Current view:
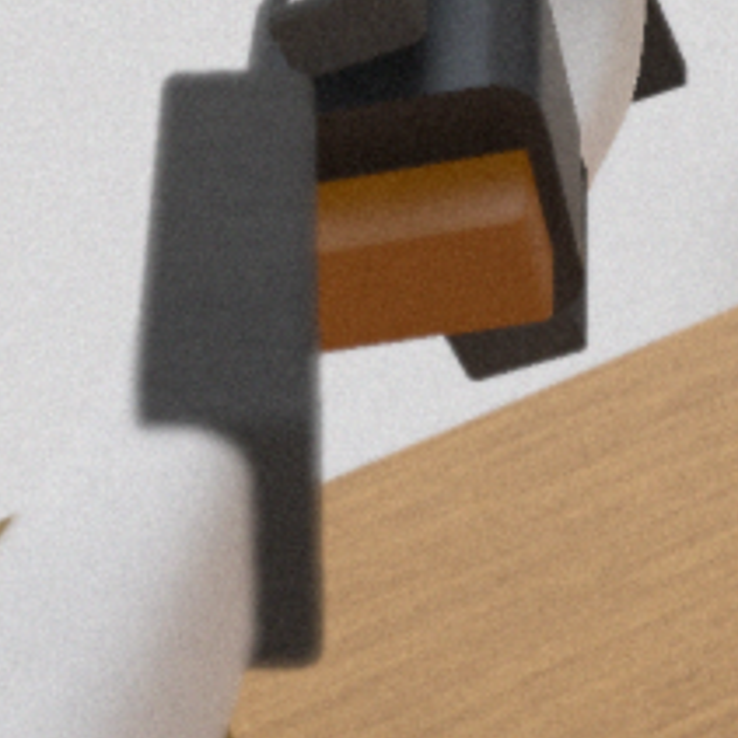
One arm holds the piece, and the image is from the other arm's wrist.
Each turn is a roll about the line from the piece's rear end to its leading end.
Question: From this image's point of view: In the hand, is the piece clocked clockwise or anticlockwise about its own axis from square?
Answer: clockwise
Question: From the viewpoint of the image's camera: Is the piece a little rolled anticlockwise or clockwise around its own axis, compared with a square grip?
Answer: clockwise
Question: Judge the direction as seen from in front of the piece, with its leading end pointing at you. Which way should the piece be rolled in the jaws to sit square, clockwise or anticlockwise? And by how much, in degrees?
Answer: 11 degrees anticlockwise
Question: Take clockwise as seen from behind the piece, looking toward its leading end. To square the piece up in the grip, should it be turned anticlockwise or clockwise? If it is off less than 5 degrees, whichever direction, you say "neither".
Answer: clockwise
